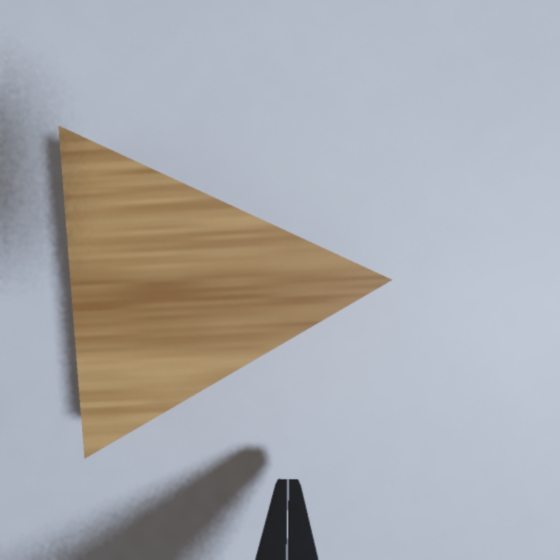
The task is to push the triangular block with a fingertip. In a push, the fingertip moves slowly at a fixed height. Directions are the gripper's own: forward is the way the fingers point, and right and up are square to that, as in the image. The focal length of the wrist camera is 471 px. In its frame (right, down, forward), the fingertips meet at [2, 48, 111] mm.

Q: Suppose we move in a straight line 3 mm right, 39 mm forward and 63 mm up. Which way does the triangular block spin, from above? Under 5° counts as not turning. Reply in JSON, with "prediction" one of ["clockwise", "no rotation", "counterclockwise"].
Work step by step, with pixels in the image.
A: The push goes from [288, 484] to [303, 167].
In the image, it goes mostly up.
The center of mass is at [187, 286].
The push's line passes right of the center of mass.
Pushing up, right of the center of mass, turns it counterclockwise.
Answer: {"prediction": "counterclockwise"}

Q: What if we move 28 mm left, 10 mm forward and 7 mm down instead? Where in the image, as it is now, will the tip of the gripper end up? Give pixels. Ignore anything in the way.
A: [182, 462]
